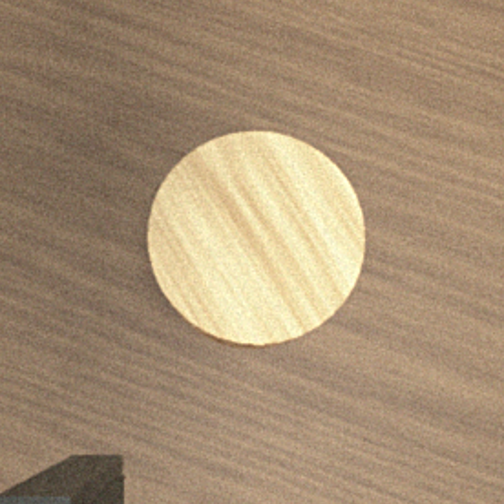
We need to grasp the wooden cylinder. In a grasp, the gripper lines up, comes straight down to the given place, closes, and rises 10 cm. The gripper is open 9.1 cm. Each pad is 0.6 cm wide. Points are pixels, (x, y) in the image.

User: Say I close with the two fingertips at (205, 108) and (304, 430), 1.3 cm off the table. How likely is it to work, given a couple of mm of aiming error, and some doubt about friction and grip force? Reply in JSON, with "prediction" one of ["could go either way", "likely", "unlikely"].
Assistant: {"prediction": "likely"}
